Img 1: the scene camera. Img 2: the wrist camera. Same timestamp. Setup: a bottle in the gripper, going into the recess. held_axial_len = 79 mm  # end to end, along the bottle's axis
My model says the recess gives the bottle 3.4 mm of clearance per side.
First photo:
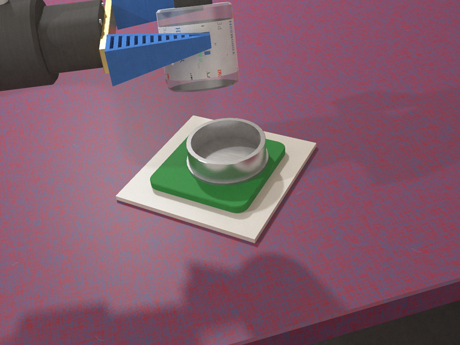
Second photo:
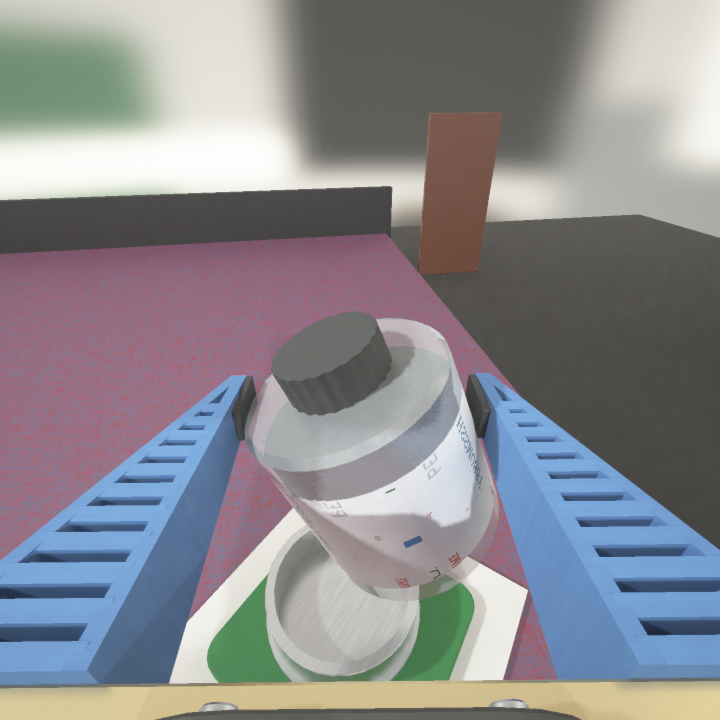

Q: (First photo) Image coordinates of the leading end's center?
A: (203, 85)
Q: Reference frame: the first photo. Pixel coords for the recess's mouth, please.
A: (225, 139)
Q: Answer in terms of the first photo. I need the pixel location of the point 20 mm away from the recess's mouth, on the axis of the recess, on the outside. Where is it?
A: (224, 123)
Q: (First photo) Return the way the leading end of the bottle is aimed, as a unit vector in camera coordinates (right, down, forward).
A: [0.11, 0.95, 0.29]
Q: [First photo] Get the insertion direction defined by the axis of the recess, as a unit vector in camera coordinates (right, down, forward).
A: [0.08, 0.78, 0.62]
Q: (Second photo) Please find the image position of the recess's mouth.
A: (342, 581)
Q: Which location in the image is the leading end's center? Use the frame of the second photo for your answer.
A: (411, 510)
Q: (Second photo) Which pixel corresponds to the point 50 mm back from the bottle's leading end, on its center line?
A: (362, 417)
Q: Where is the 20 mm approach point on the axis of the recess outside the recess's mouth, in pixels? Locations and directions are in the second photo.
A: (340, 560)
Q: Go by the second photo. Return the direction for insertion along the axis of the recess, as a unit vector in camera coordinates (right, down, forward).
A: [0.01, 0.85, 0.53]
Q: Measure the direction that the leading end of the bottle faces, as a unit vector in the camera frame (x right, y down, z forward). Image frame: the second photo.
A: [0.37, 0.79, 0.49]
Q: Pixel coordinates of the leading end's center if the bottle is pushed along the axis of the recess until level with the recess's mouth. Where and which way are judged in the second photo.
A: (400, 615)
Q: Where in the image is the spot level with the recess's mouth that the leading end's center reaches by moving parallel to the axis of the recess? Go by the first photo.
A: (212, 159)
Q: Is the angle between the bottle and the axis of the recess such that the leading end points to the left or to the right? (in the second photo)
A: right
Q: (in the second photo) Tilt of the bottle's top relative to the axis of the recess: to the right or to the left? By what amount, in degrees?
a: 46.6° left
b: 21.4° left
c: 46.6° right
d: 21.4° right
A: b
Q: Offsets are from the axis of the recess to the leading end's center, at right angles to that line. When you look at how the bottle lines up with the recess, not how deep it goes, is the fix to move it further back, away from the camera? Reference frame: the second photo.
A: Yes
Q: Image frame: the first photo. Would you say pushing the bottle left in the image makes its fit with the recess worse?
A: Yes
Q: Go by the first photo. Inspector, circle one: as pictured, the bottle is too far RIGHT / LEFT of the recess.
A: Left
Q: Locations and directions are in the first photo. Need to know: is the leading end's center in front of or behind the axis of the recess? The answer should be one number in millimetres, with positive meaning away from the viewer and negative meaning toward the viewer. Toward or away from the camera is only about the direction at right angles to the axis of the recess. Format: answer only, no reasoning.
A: -30
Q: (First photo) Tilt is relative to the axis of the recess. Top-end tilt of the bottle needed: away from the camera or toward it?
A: The top end needs tilting 21.4° toward the camera.
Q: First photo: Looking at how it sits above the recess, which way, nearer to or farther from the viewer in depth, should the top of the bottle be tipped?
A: Toward the viewer
